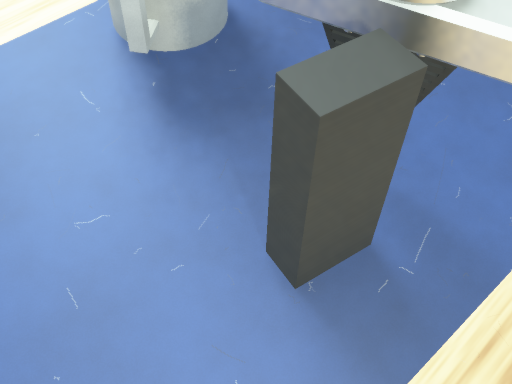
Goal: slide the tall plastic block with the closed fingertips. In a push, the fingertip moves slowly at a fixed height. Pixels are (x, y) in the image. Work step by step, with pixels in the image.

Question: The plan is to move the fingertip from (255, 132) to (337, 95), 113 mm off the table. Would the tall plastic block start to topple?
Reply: Center of mass: (332, 175)
The push is 113 mm up, and the edge of the base is 25 mm past the center of mass.
Tipping takes table friction over about 0.2, and most tables have more.
Answer: Yes
